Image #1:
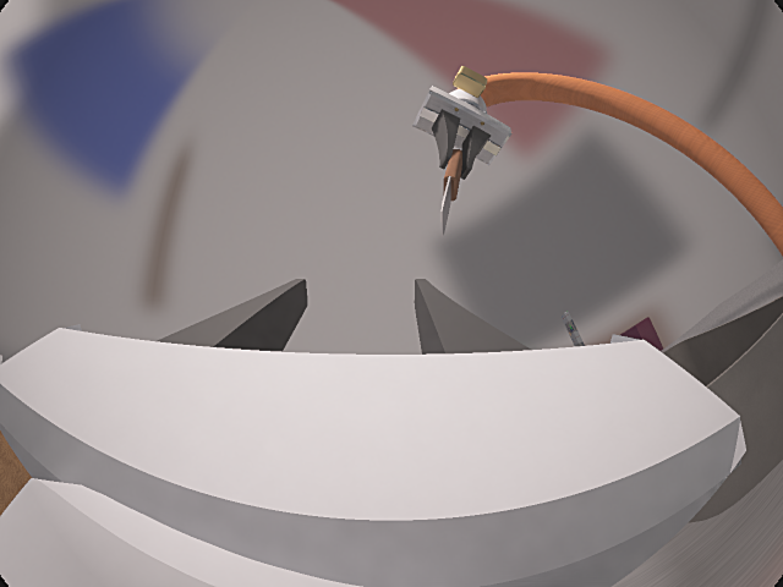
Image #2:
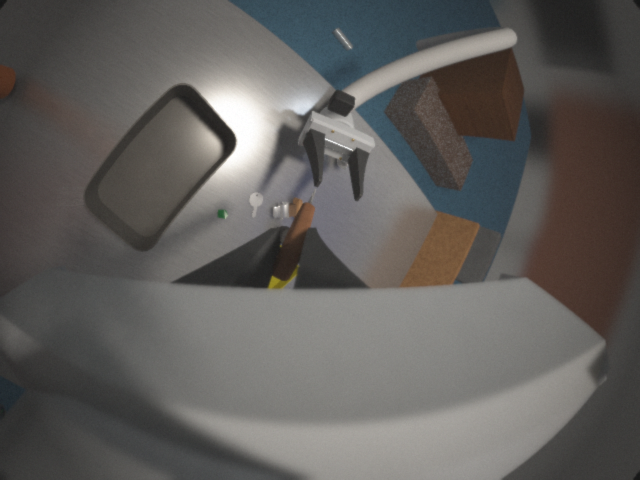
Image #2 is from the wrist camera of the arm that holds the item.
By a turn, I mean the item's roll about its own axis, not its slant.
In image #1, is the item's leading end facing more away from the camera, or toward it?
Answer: Toward
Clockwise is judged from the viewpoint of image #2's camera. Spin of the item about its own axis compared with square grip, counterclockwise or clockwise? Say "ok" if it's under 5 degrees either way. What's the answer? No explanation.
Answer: Clockwise
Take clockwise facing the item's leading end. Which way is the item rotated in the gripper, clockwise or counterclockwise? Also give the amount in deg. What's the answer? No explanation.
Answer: Counterclockwise, 29 degrees
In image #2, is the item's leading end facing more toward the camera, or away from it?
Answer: Away
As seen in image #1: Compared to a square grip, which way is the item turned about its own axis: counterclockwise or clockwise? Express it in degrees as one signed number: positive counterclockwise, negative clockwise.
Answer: 29
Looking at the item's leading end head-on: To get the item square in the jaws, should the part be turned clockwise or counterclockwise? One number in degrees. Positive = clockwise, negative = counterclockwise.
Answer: 29
